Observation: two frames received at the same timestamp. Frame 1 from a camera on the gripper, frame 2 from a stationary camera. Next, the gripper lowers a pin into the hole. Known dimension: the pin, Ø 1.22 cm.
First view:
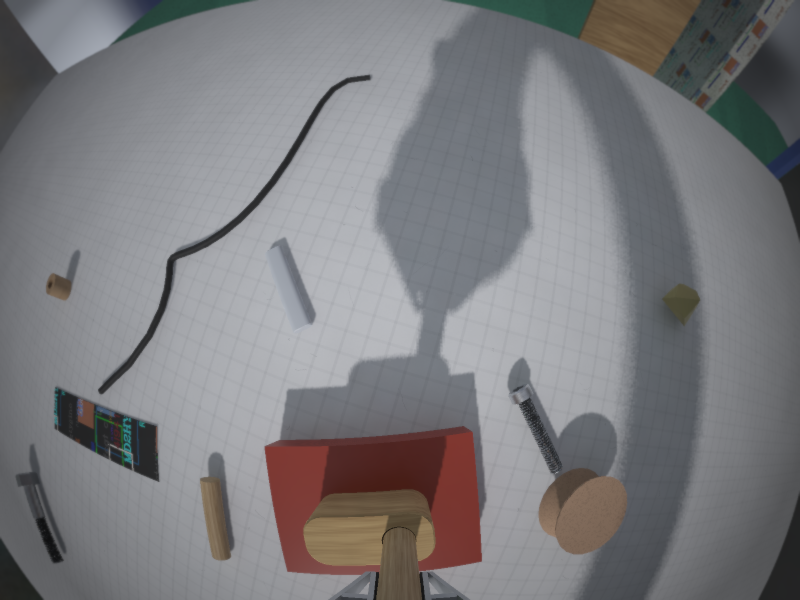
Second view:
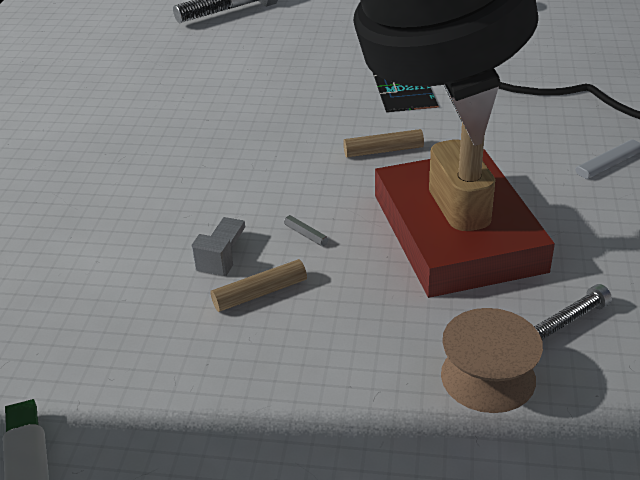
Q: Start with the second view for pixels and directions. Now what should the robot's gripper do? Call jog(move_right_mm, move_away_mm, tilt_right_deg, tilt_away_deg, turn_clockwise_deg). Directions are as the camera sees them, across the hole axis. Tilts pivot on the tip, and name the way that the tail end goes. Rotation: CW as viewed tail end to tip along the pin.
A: jog(-0.1, 0.2, 0, 0, 0)
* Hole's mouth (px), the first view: (399, 540)
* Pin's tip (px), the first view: (399, 540)
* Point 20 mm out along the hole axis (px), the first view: (398, 567)
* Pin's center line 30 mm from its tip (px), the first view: (399, 583)
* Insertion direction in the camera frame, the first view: [0.00, 0.26, 0.97]
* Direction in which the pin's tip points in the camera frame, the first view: [0.00, 0.26, 0.97]
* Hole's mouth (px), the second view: (469, 175)
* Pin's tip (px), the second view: (469, 174)
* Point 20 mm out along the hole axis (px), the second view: (471, 143)
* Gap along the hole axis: 0.02 cm
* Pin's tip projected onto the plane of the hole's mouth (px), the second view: (469, 175)
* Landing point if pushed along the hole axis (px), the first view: (399, 540)
